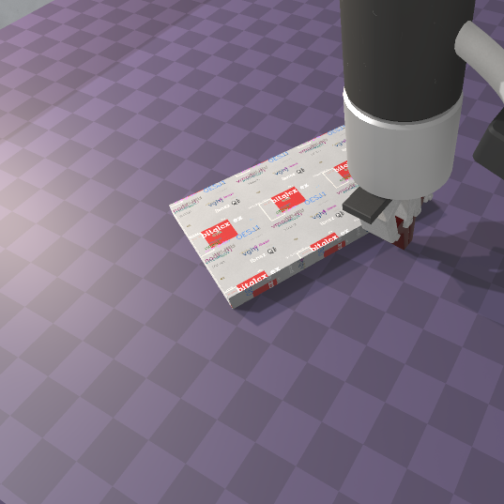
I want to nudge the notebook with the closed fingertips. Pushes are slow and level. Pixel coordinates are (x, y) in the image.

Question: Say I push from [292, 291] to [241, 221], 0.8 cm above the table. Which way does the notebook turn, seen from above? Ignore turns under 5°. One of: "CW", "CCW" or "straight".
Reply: CW
